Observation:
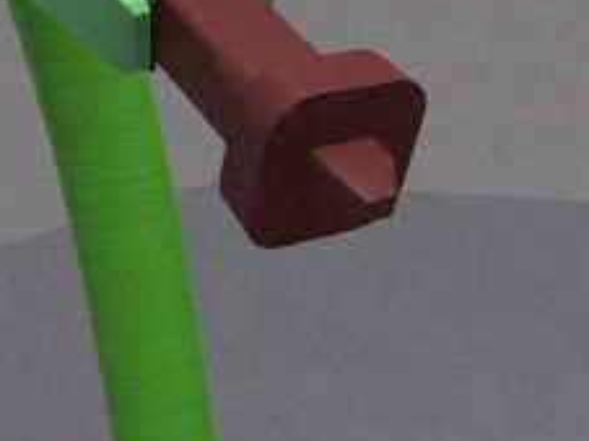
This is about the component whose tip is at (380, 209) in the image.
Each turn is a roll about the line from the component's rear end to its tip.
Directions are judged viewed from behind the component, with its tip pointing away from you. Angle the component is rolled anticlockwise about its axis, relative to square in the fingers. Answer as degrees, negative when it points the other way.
9
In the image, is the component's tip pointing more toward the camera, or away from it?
Toward
